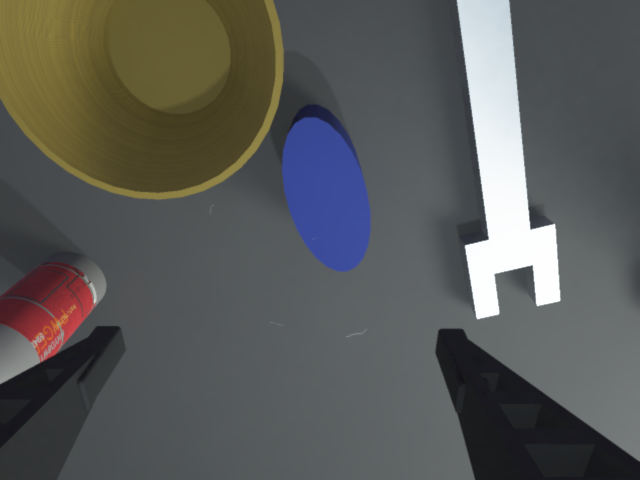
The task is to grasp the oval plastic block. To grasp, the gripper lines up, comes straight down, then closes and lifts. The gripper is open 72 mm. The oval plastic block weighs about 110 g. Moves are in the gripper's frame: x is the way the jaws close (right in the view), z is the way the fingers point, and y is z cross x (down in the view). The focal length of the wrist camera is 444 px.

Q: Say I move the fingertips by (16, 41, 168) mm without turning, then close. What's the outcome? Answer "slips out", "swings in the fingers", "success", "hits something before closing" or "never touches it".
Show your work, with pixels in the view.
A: Open fingertips: (275, 221) and (392, 222)
Their height above the table: 14 mm
Way in: clear.
The fingers overlap it by 30 mm from their tips.
Width at the pads: 37 mm
Once gripped, the pads press on it about 15° from head-on.
Weight: about 110 g
Center of mass: (327, 187), 25 mm horizontally from the middle of where it's gripped
The pads can hold that.
Answer: success

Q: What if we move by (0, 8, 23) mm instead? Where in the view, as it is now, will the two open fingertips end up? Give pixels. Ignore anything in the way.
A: (162, 310) and (414, 312)
